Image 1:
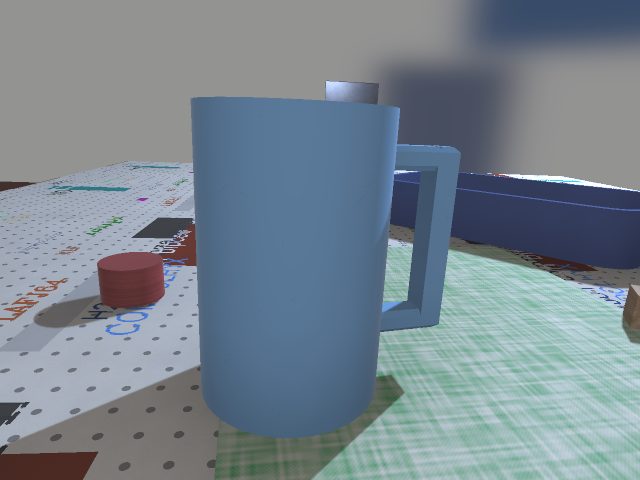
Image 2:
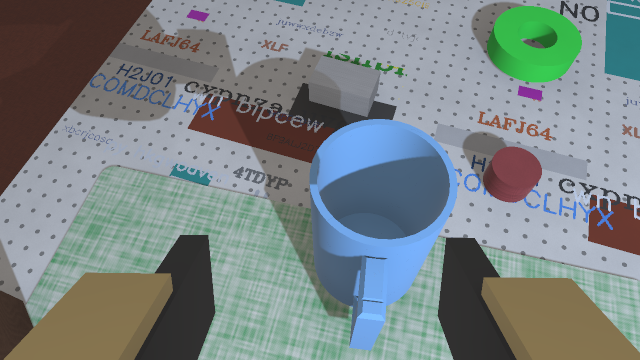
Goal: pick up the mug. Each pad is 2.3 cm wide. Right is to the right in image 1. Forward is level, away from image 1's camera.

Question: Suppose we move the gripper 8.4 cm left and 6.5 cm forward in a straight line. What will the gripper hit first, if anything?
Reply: Nothing
